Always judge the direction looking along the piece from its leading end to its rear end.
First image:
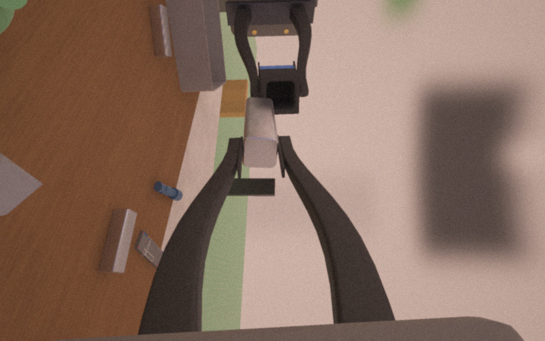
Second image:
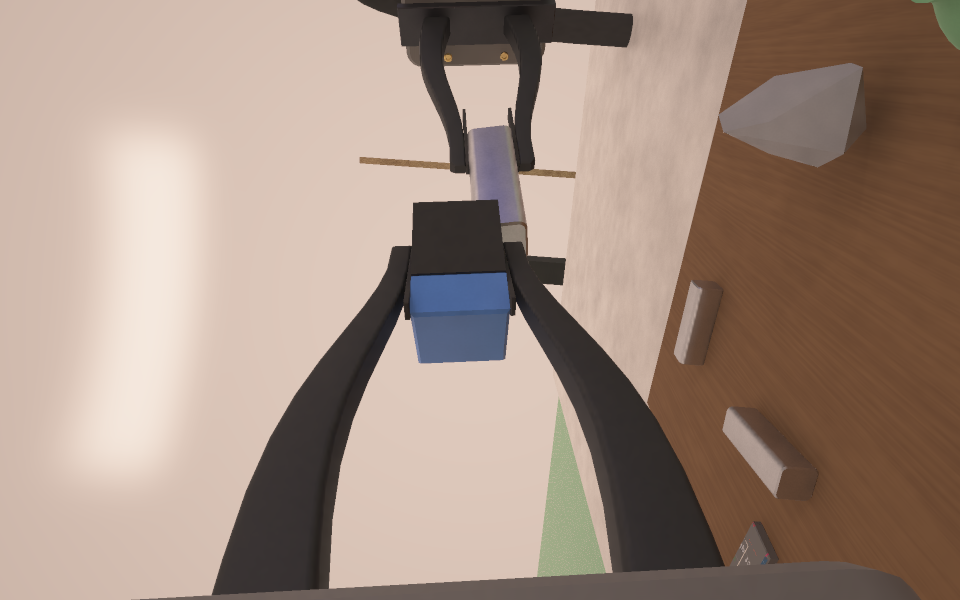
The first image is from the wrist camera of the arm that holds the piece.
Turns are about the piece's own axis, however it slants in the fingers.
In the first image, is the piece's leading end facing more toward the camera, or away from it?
Away
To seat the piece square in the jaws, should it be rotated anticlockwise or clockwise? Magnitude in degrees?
Clockwise, 6 deg
